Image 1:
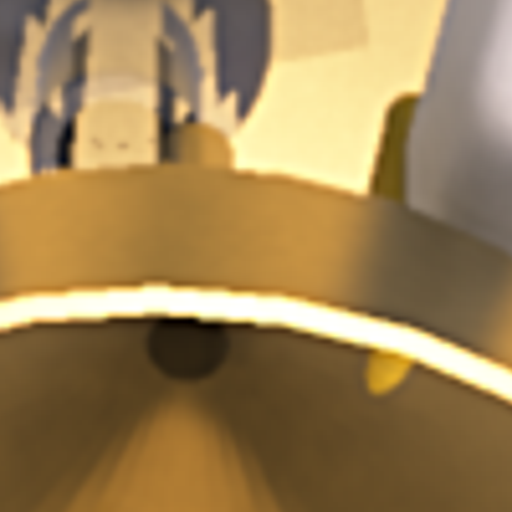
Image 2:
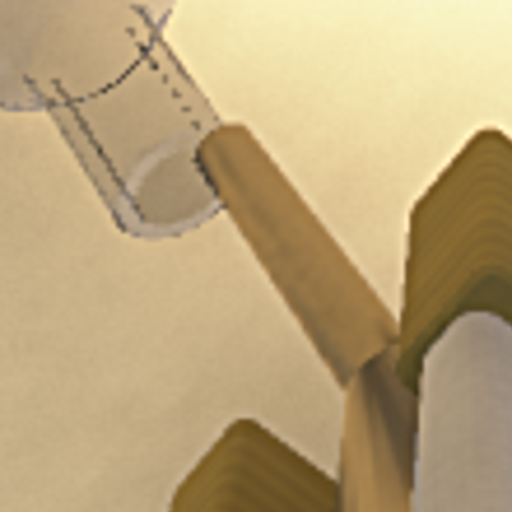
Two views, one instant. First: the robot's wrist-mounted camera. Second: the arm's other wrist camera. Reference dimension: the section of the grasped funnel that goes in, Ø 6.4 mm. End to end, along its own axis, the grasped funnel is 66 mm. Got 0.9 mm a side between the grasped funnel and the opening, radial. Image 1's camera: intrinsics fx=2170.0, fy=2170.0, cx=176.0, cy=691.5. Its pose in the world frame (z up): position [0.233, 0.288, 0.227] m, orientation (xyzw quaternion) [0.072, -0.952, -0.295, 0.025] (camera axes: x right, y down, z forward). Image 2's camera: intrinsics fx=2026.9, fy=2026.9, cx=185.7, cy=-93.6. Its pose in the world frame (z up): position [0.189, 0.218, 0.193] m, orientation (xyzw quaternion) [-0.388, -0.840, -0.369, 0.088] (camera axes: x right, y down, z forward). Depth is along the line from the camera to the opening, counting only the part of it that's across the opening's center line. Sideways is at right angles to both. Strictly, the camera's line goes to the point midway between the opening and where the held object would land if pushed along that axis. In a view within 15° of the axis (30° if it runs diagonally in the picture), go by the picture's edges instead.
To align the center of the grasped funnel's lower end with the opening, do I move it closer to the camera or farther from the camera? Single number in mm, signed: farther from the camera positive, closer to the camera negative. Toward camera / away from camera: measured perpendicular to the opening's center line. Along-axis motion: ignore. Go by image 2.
2.7
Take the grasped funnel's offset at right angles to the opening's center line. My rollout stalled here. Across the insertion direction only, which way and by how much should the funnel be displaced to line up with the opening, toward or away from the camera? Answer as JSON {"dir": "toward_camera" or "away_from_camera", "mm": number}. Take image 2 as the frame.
{"dir": "away_from_camera", "mm": 2.7}
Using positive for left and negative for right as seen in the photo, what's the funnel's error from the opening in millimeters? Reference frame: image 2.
-4.6 mm
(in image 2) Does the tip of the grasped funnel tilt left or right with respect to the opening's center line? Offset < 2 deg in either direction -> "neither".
neither
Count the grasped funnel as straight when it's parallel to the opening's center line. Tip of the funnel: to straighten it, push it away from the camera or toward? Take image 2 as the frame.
Away
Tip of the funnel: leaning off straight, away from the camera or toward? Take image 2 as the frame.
Toward
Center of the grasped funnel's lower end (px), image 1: [196, 158]
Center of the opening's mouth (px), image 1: [115, 158]
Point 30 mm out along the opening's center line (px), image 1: [106, 356]
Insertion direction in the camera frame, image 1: [0.00, -0.57, 0.82]
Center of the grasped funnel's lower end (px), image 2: [222, 146]
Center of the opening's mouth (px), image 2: [180, 187]
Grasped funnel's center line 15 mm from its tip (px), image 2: [318, 281]
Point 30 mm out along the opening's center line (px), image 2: [364, 464]
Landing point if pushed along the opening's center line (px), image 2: [215, 136]
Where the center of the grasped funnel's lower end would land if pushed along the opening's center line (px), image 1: [196, 151]
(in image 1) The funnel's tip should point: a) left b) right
a
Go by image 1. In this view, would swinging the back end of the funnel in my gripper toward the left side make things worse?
Yes
